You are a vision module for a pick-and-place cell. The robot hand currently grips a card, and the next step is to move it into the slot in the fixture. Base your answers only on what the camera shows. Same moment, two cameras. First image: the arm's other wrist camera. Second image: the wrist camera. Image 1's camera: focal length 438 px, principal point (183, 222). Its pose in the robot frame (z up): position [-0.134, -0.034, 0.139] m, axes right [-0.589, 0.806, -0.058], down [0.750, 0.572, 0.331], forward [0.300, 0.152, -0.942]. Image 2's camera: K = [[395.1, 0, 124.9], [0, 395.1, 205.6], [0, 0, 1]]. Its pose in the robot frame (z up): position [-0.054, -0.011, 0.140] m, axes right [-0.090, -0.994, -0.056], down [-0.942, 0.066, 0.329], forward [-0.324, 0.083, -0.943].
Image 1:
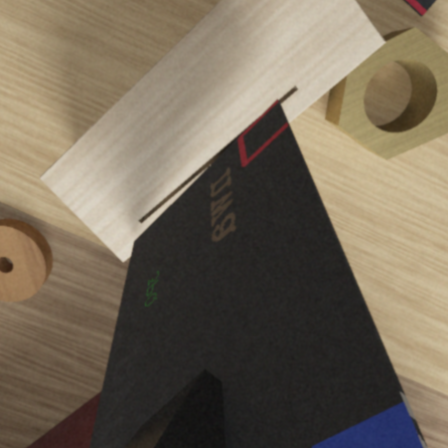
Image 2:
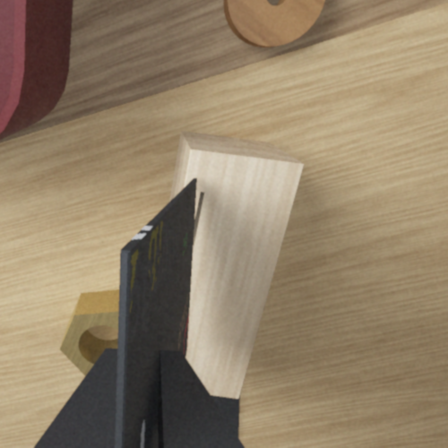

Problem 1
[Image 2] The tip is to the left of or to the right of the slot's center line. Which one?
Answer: right
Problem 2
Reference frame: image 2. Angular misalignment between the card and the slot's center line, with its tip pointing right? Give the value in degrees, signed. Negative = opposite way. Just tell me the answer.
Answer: 8
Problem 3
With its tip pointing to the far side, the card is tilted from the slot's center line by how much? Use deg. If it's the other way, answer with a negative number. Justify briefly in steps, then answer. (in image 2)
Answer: Tip at (190, 266)
50 mm back along its center line: (168, 344)
If it were straight, that would be at (217, 393)
The difference has a component of 48.4 px to the near side
At about 4.4 px/mm, that's 48.4 / 4.4 = 11.0 mm
Its tail end leans asin(11.0 / 50) = 13° that way, so its tip points to the far side
Answer: 13
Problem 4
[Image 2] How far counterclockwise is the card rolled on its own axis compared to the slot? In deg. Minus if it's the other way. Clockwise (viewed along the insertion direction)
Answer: 7
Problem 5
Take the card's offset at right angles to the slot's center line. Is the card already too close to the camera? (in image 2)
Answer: Yes
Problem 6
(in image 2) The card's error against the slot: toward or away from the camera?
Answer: Toward
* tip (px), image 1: (199, 178)
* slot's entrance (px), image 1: (213, 159)
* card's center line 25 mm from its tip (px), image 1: (198, 236)
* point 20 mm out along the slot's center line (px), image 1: (214, 176)
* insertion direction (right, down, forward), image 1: [0.06, -0.33, 0.94]
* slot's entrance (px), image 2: (187, 271)
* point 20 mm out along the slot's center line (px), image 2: (193, 306)
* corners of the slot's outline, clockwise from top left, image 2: (199, 194), (204, 195), (176, 338), (172, 337)
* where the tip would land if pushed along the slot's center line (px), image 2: (188, 256)
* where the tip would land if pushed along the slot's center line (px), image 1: (199, 172)
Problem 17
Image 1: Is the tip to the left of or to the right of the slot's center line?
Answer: left
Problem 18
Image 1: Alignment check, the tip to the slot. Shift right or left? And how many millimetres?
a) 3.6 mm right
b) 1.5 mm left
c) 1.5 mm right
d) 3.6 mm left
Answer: a
